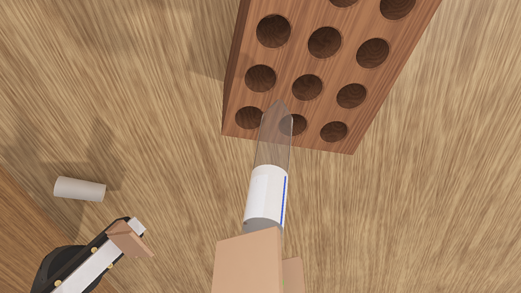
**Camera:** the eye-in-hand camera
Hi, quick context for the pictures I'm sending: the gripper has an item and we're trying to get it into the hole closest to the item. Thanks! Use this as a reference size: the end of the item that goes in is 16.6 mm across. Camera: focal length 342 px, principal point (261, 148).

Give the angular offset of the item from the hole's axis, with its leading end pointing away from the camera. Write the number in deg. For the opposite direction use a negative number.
-4.1

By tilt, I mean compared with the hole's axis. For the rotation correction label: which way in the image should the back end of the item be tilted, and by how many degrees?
Right, 10.8°

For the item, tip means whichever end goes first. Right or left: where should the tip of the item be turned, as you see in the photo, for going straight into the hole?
left

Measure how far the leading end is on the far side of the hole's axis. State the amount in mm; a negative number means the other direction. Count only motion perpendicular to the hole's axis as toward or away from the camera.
-2

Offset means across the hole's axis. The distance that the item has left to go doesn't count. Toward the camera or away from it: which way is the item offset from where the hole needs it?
Toward

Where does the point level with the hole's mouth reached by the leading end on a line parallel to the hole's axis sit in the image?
(275, 75)

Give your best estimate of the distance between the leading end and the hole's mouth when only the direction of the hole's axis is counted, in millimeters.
29

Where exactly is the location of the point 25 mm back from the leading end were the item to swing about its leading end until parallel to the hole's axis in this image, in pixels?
(284, 130)

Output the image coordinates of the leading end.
(279, 101)

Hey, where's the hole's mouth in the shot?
(260, 79)

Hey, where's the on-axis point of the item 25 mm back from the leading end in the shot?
(275, 133)

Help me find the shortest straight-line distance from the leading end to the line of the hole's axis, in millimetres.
10
